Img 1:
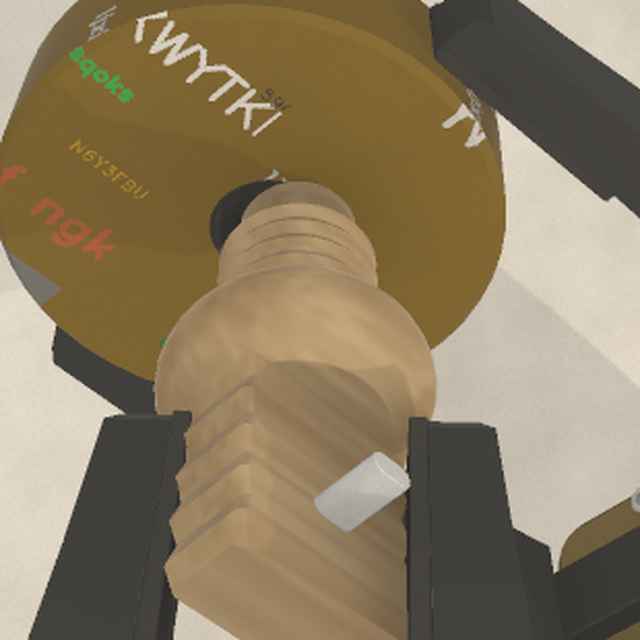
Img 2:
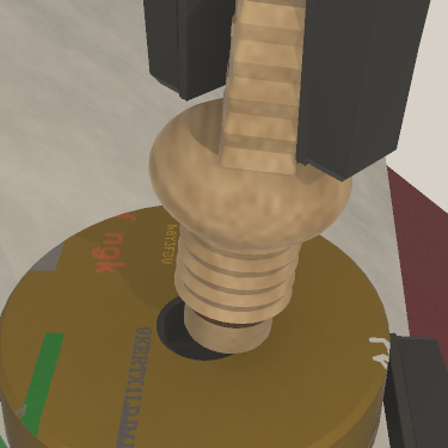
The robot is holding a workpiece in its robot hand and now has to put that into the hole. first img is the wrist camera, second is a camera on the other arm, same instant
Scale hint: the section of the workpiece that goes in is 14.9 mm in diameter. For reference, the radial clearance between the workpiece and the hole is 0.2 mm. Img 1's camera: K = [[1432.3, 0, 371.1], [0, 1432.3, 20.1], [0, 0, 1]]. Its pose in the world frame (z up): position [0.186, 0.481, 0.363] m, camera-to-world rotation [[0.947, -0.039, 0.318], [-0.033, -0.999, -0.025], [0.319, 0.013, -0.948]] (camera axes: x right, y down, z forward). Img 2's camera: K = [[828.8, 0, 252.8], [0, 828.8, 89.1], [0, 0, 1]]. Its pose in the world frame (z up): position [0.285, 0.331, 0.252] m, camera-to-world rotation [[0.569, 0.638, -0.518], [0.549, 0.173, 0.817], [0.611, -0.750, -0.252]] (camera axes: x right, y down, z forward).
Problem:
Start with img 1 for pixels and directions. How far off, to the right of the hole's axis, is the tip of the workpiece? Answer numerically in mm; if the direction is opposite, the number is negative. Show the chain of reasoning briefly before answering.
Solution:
Tip at (298, 226), hole at (273, 230)
Gap along the axis ≈ 1.2 mm
Pushed straight in, it lands at (298, 220)
Its miss has a component of 24.1 px to the right
Scale that way ≈ 7.66 px/mm
Offset = 24.1 / 7.66 = 3.1 mm
=> 3.1

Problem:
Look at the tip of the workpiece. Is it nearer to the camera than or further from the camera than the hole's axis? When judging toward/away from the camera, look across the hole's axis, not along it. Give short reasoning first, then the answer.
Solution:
Img 1: tip at (298, 226), hole at (273, 230)
Img 2: tip at (227, 323), hole at (205, 323)
Let g be the gap along the axis, d the offset away from img 1's camera, and s the offset to the right in img 1
s ≈ 3.1 mm
In img 1 it looks -0.8 mm out along the axis: 0.66 g + 0.75 d - 0.01 s = -0.8
In img 2 it looks 0.0 mm out along the axis: 0.73 g - 0.41 d - 0.55 s = 0.0
Solving: g = 1.2 mm, d = -2.1 mm
=> Nearer

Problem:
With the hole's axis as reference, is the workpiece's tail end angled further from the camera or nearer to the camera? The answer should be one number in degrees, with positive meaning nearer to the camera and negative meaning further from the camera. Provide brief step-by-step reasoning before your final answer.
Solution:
Tip at (298, 226)
50 mm back along its center line: (294, 524)
If it were straight, that would be at (267, 555)
The difference has a component of 30.2 px nearer to the camera
At about 6.52 px/mm, that's 30.2 / 6.52 = 4.6 mm
Its tail end leans asin(4.6 / 50) = 5° that way, so its tip points further from the camera
=> 5

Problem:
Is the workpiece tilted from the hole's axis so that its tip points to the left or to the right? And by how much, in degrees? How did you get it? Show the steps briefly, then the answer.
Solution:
Tip at (298, 226)
50 mm back along its center line: (294, 524)
If it were straight, that would be at (267, 555)
The difference has a component of 22.9 px to the right
At about 10.06 px/mm, that's 22.9 / 10.06 = 2.3 mm
Its tail end leans asin(2.3 / 50) = 3° that way, so its tip points to the left
=> 3° left

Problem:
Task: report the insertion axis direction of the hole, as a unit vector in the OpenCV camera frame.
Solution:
[0.02, -0.54, 0.84]

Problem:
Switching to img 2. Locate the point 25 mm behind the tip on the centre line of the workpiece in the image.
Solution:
(246, 200)

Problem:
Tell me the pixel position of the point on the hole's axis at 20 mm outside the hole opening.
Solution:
(206, 228)

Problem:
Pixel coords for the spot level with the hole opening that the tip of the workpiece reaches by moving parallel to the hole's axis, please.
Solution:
(226, 328)

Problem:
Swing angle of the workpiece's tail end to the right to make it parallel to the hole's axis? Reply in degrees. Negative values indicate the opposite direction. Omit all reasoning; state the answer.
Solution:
-6

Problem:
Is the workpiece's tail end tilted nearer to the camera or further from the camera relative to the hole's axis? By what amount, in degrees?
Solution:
1° further
